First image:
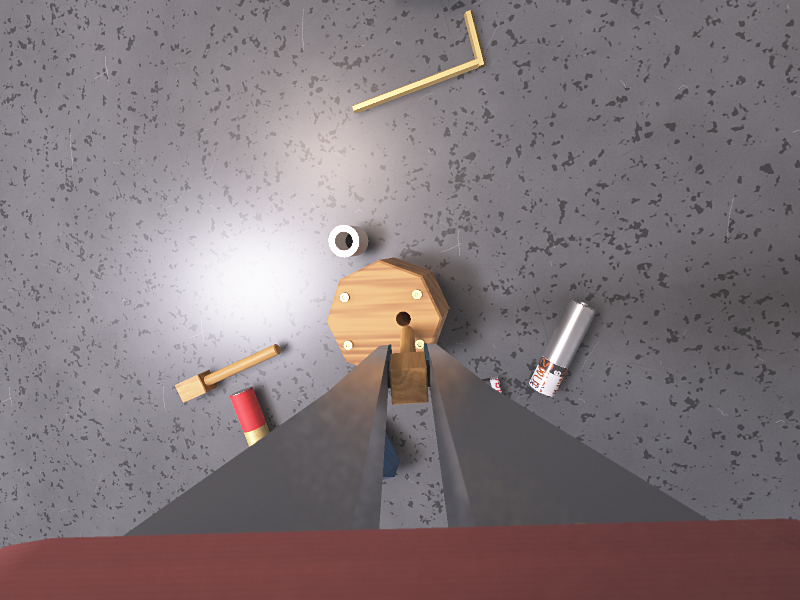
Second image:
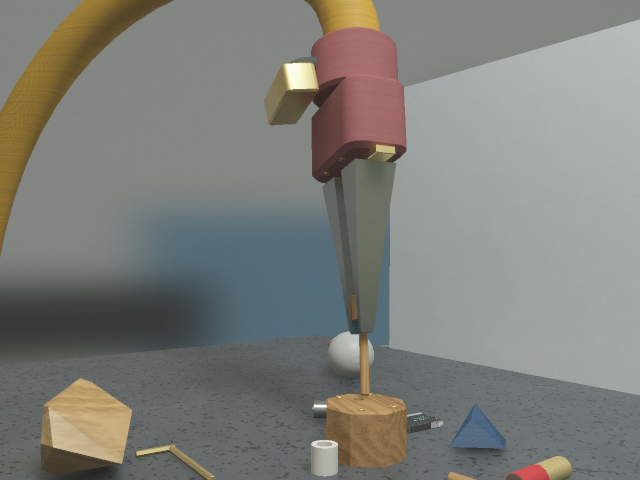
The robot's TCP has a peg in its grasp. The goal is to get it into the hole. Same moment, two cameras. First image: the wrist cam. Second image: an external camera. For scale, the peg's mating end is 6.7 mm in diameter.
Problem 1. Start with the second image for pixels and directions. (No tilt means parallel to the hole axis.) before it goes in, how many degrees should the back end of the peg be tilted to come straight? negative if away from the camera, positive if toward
+12°

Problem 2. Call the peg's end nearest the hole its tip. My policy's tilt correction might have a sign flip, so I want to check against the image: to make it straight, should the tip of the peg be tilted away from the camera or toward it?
The tip should be tilted away from the camera.

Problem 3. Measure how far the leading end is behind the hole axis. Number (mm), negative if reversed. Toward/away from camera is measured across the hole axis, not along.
4.5

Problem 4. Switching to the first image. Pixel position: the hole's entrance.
(403, 318)

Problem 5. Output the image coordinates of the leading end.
(407, 331)

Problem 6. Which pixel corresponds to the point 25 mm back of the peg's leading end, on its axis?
(407, 346)

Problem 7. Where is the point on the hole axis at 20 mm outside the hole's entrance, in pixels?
(394, 326)

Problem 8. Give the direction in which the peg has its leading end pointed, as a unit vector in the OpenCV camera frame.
[0.01, -0.18, 0.98]

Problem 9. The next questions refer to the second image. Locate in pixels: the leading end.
(365, 394)

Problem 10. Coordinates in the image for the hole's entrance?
(358, 399)

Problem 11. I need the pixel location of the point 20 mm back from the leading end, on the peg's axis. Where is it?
(364, 366)

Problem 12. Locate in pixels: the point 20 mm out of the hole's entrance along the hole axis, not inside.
(358, 371)

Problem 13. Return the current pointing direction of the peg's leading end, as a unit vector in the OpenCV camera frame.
[0.01, 0.97, -0.22]

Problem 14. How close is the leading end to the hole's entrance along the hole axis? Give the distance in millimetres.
2.2 mm

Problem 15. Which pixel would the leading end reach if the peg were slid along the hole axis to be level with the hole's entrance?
(365, 397)

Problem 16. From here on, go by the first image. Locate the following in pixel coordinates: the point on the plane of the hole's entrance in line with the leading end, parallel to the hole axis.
(408, 331)
